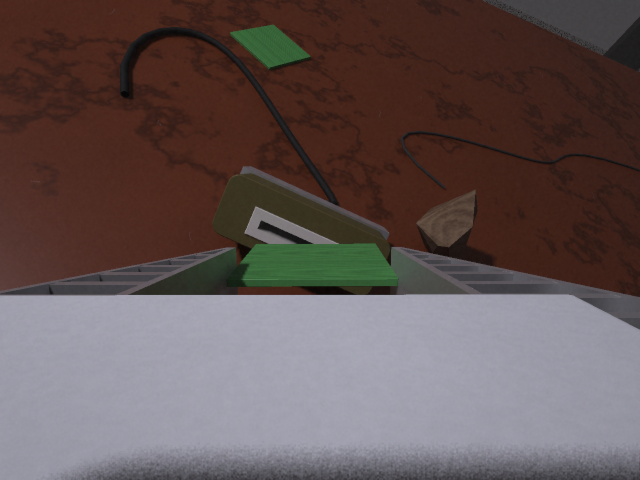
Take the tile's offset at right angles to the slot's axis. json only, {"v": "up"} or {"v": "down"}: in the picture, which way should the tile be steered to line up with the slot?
{"v": "down"}
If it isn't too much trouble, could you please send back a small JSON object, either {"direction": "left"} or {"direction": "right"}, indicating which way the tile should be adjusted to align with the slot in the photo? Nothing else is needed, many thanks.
{"direction": "left"}
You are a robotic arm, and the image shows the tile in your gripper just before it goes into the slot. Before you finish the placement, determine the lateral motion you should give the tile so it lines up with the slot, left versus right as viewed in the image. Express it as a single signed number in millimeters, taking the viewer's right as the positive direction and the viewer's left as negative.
-5 mm
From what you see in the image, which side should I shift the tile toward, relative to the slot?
The left
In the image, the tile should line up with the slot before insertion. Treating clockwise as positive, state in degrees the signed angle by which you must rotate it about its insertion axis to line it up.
+25°
